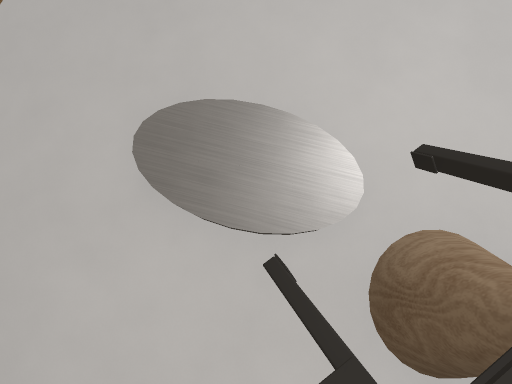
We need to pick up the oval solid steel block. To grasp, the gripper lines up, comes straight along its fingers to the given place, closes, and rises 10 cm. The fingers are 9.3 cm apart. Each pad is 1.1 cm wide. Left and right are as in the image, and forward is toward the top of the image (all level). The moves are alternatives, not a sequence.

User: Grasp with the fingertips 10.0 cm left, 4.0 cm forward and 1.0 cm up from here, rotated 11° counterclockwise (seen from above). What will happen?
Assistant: The fingers miss it, and close on air.

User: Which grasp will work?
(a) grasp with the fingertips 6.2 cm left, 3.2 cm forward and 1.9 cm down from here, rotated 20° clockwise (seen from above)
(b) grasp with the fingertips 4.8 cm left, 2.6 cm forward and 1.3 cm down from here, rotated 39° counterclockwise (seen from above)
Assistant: (b)

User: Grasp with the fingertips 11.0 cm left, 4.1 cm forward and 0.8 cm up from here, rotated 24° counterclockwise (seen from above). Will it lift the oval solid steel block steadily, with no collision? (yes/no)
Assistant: no
